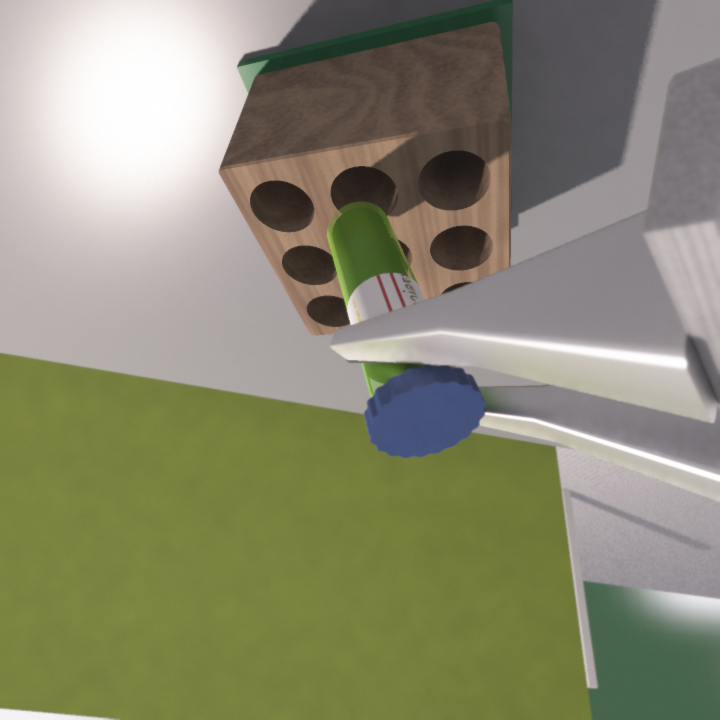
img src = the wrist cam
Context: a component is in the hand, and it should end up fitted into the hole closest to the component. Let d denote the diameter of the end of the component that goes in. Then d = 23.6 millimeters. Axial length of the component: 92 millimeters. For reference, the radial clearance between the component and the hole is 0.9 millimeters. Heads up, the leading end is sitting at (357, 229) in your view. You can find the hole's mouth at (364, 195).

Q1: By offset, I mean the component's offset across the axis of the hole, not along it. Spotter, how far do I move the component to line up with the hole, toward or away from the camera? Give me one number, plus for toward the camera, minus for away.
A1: +7 mm
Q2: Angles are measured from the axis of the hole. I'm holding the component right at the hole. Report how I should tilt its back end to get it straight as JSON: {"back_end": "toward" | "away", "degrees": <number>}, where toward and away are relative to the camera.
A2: {"back_end": "away", "degrees": 14}
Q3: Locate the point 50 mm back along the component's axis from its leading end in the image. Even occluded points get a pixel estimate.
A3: (388, 314)
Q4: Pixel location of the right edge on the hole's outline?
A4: (397, 200)
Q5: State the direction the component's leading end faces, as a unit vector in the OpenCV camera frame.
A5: [-0.19, -0.70, 0.69]
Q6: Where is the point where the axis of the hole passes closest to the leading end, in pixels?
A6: (361, 216)
